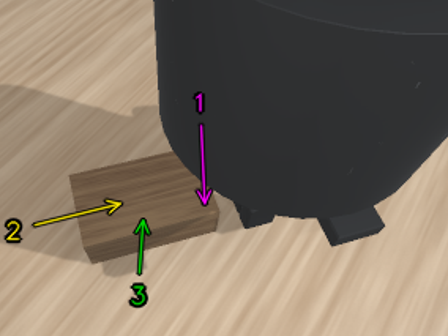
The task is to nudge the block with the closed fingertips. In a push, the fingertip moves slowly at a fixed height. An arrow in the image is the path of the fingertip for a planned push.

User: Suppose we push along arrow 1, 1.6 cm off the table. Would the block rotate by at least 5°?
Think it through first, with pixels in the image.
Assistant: The push goes from (201, 125) to (204, 203).
In the image, it goes mostly down.
The center of mass is at (144, 203). Projected to the push's height, it's at (143, 197).
The push's line passes right of the center of mass.
Pushing down, right of the center of mass, turns it clockwise.
Answer: Yes.
